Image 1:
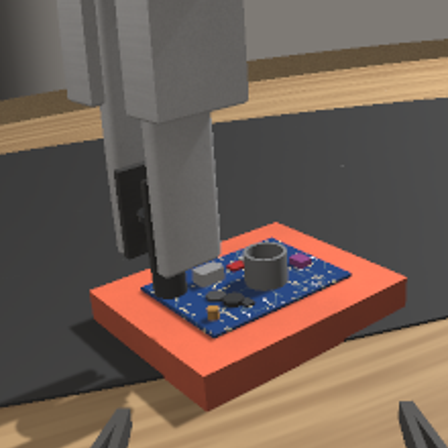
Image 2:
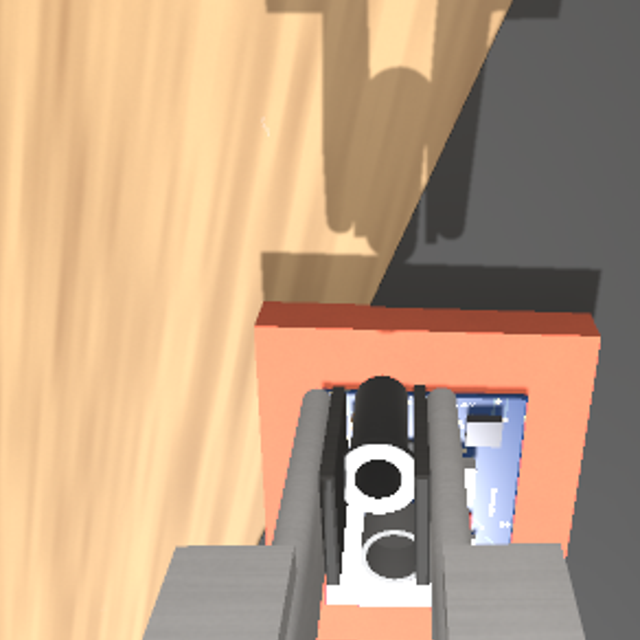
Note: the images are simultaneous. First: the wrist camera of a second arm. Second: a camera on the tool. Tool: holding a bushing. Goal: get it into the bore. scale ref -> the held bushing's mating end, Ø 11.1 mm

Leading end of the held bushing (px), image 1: [170, 291]
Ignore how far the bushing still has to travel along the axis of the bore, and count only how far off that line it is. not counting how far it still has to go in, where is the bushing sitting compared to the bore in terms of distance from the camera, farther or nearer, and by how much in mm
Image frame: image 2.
nearer, 42.9 mm
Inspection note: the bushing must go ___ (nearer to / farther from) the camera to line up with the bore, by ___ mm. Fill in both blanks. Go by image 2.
Farther from, 42.9 mm
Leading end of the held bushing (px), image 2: [382, 399]
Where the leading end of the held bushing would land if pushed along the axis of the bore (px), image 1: [170, 294]
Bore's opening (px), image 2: [394, 557]
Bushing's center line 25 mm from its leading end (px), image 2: [378, 468]
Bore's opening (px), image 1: [264, 251]
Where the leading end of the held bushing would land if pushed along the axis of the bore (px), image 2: [382, 396]
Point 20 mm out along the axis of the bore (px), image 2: [393, 619]
